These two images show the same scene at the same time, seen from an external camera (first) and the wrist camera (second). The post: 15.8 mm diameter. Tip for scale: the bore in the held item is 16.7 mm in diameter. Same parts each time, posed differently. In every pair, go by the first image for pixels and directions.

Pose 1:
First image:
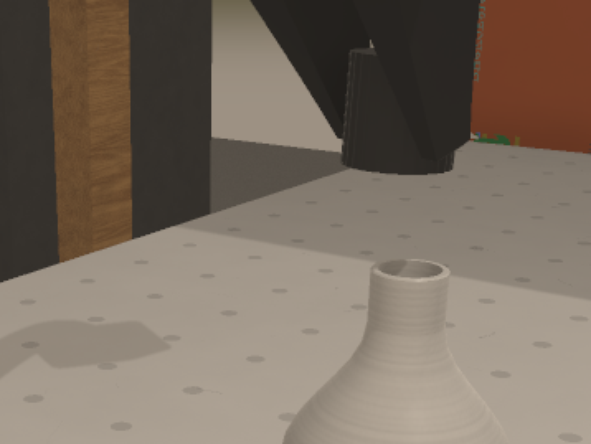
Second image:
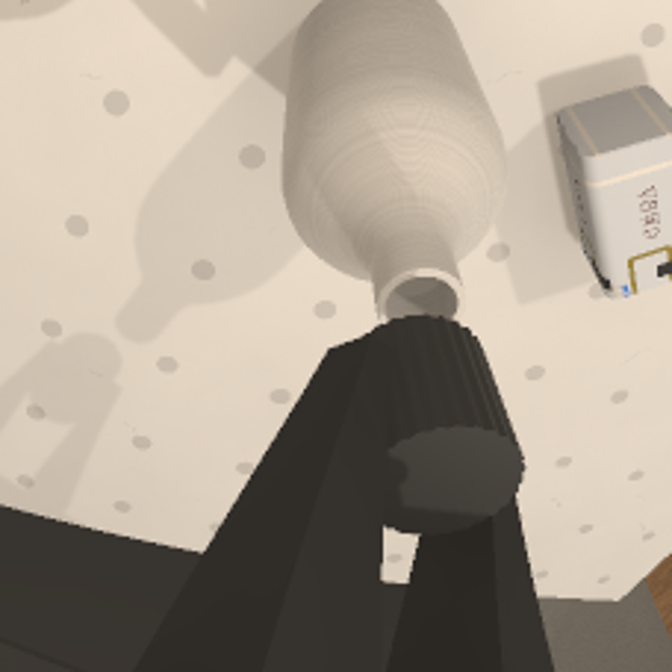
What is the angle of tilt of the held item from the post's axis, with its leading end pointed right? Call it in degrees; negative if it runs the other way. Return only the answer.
-1.6
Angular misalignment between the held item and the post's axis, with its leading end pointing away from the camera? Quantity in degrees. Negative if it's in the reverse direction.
-1.6
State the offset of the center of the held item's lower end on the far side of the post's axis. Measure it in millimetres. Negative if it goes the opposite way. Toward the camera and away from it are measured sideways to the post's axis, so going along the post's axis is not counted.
4
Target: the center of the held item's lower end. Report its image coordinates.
(396, 165)
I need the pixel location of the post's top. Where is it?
(410, 268)
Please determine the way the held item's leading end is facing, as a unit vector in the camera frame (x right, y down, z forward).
[-0.02, 0.93, 0.36]

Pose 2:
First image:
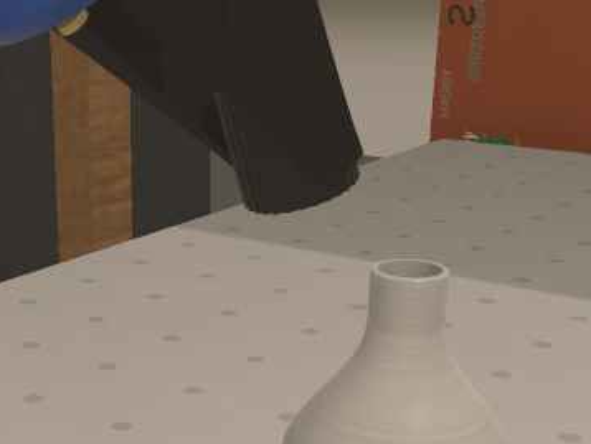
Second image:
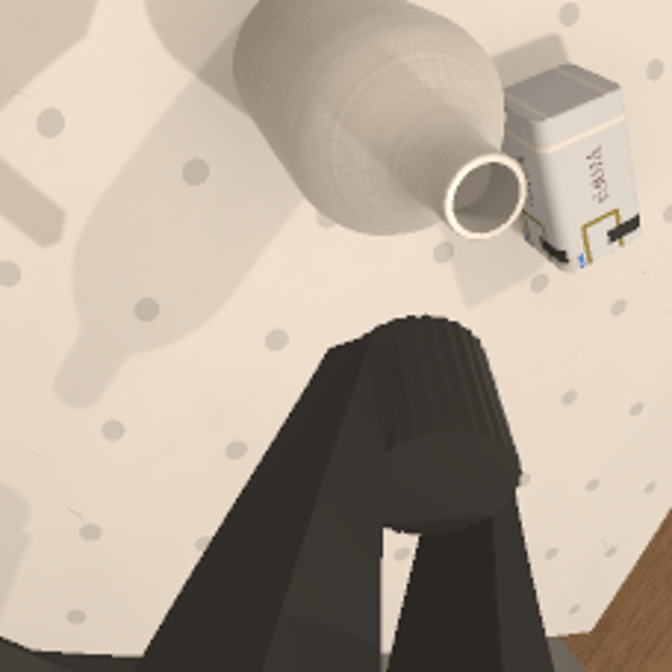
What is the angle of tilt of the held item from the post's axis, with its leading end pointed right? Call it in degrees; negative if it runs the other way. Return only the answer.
15.1
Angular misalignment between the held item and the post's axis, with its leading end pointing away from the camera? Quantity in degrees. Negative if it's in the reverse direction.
8.8
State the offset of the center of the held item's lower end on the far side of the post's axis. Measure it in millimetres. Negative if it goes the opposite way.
-16
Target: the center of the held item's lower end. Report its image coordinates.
(301, 188)
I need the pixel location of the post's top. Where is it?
(410, 268)
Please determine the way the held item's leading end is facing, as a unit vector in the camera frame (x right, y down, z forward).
[0.30, 0.84, 0.45]

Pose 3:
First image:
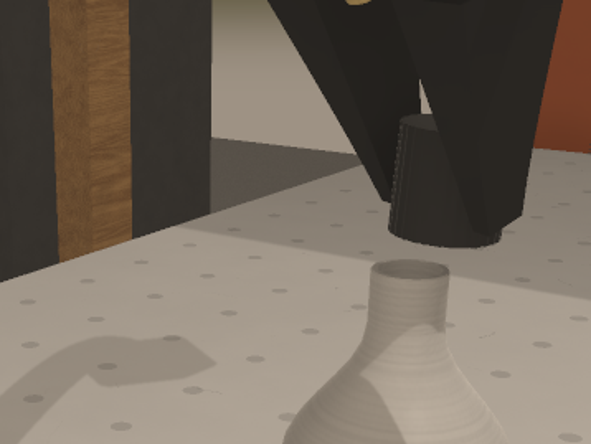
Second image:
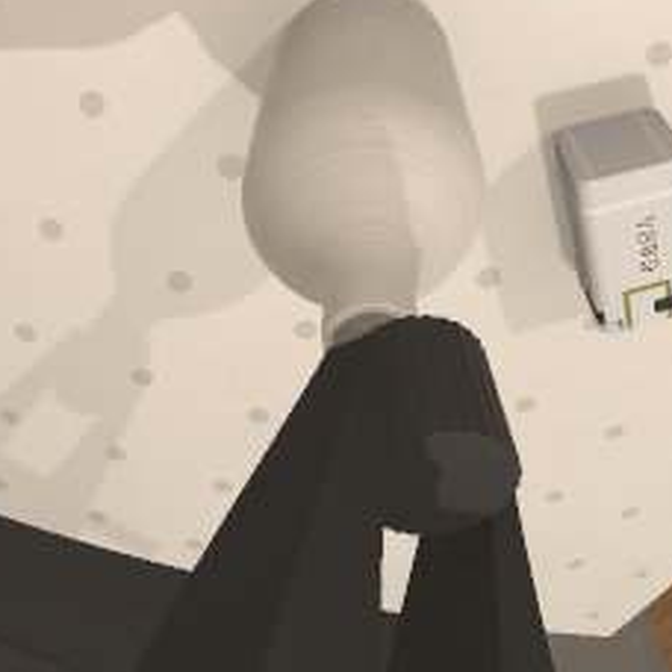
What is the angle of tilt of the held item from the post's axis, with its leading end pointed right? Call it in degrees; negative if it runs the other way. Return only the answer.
-2.7
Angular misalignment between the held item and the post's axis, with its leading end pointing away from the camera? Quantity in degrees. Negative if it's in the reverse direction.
0.5
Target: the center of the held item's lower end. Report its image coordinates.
(443, 233)
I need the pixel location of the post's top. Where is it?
(410, 268)
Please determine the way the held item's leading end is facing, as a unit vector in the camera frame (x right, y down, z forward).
[-0.03, 0.92, 0.40]

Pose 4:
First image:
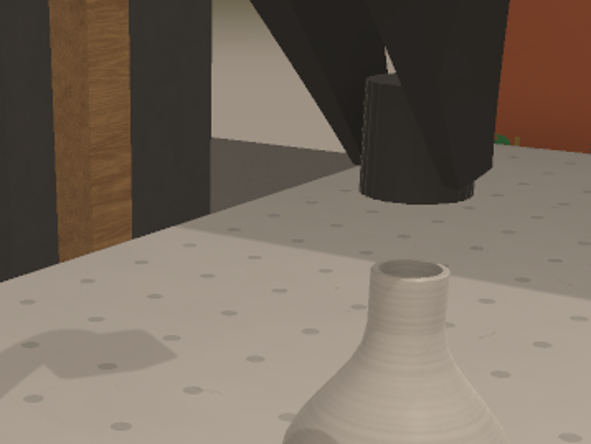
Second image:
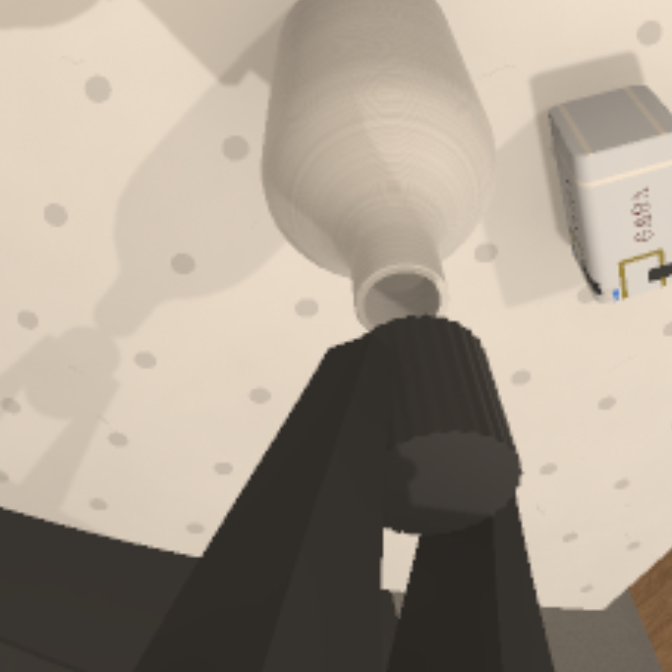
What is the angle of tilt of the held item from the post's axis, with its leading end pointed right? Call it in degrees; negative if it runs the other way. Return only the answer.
-0.1
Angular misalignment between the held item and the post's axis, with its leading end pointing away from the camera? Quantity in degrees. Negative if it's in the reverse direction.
0.0
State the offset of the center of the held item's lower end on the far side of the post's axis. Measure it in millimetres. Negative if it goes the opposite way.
0
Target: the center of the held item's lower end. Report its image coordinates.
(415, 192)
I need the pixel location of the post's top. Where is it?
(410, 268)
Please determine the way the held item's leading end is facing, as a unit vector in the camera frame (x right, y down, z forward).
[0.01, 0.93, 0.38]

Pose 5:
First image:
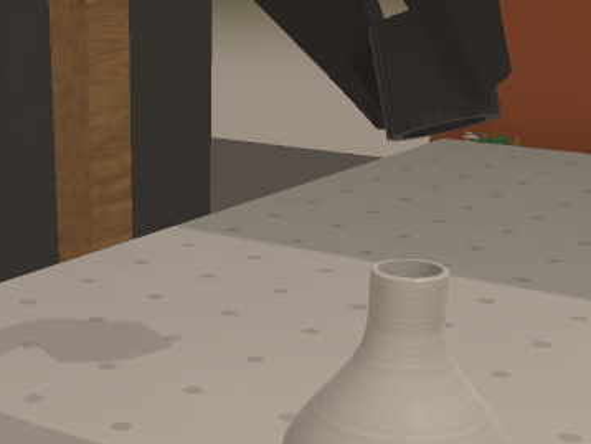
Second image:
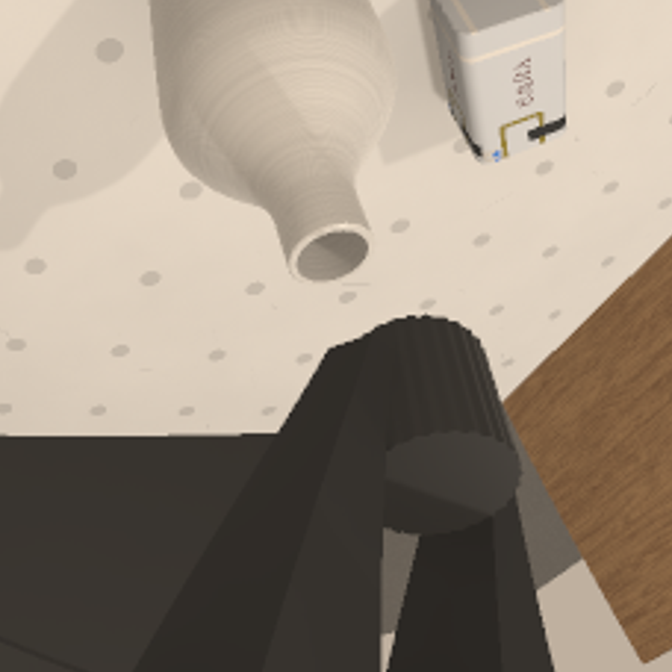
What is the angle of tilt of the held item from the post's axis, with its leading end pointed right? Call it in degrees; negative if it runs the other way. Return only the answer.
13.9
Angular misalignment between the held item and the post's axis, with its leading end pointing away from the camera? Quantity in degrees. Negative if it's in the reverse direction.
-15.1
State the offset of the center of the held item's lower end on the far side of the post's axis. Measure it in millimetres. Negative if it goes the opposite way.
5
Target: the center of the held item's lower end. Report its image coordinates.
(443, 127)
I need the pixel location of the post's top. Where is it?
(410, 268)
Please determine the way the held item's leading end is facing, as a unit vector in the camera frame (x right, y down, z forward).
[0.19, 0.98, 0.07]
